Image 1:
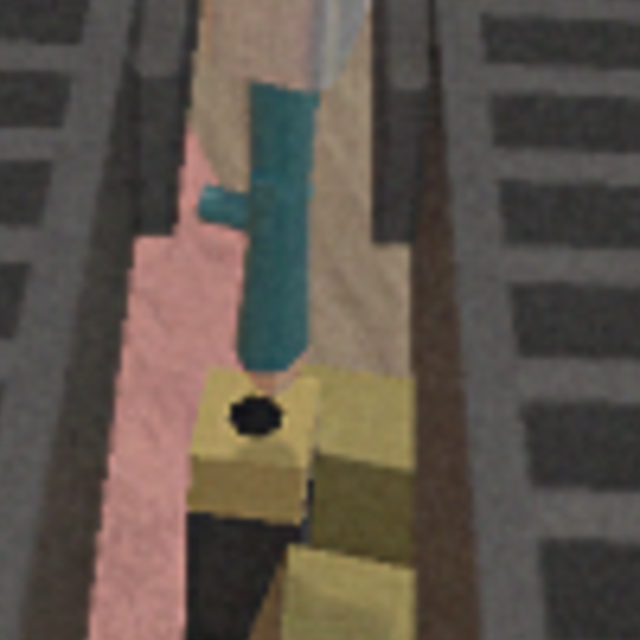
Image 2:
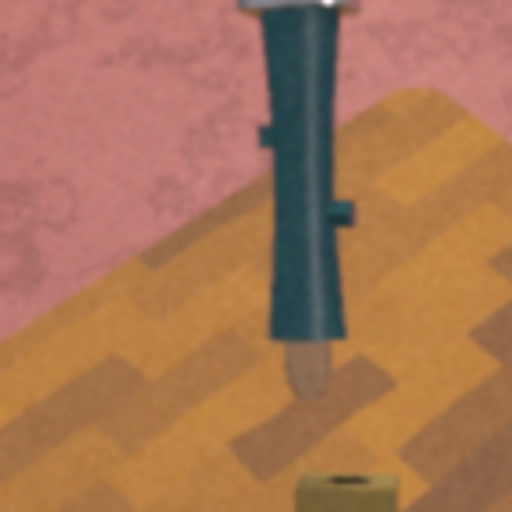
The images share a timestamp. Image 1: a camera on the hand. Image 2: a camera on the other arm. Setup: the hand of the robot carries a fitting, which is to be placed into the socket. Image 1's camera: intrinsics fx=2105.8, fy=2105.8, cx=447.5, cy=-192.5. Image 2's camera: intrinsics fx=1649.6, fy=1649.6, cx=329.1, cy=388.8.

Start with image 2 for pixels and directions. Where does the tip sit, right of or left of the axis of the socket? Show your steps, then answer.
Tip at (308, 398), socket at (348, 480)
Gap along the axis ≈ 7.8 mm
Pushed straight in, it lands at (307, 481)
Its miss has a component of 40.6 px left
Scale that way ≈ 10.74 px/mm
Offset = 40.6 / 10.74 = 3.8 mm
Answer: left

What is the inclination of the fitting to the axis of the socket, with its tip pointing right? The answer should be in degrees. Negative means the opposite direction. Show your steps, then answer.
Tip at (308, 398)
30 mm back along its center line: (301, 69)
If it were straight, that would be at (314, 68)
The difference has a component of 13.3 px left
At about 11.05 px/mm, that's 13.3 / 11.05 = 1.2 mm
Its rear end leans asin(1.2 / 30) = 2° that way, so its tip points right
Answer: 2

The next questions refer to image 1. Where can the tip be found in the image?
(270, 385)

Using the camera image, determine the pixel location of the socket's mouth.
(255, 416)

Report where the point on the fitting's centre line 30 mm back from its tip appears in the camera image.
(283, 90)

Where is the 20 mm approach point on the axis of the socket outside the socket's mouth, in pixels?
(264, 230)

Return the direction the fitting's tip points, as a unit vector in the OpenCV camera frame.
[-0.08, 0.82, 0.56]

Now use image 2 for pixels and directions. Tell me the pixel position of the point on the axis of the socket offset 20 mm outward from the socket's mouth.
(352, 266)

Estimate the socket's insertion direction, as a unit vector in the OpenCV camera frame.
[-0.02, 0.99, 0.10]

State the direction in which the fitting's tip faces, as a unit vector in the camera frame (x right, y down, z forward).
[0.02, 1.00, 0.10]

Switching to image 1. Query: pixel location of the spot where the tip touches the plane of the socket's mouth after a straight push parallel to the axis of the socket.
(267, 454)

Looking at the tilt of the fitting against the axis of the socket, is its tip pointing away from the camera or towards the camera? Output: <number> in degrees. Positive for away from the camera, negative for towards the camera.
2
